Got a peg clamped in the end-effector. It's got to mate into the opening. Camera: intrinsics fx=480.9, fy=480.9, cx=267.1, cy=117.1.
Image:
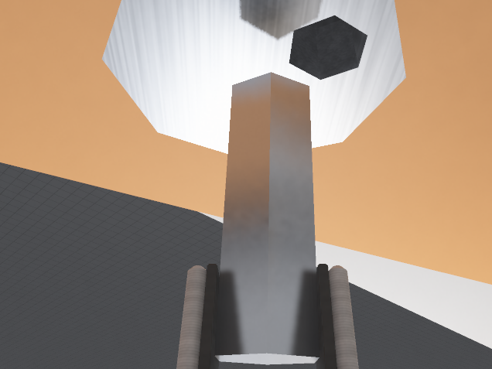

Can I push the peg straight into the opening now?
No. Swing the peg's tail end 10° toward the viewer, pivoting on its tip. Twist it 4° clockwise, as seen from its tail end. Shift the peg 18 mm to the right and 3 mm toward the viewer. Then slide it straight in.
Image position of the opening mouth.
(327, 49)
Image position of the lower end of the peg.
(270, 97)
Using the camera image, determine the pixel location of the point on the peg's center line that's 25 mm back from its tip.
(269, 174)
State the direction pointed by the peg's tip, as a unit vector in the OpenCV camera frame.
[0.02, -0.85, 0.53]
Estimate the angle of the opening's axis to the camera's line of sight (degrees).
40
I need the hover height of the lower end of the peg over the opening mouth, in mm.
17
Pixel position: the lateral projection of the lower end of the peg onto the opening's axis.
(331, 87)
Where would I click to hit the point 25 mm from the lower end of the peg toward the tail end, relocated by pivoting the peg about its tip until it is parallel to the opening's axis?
(270, 165)
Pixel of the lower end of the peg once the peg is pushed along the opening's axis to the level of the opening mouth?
(270, 59)
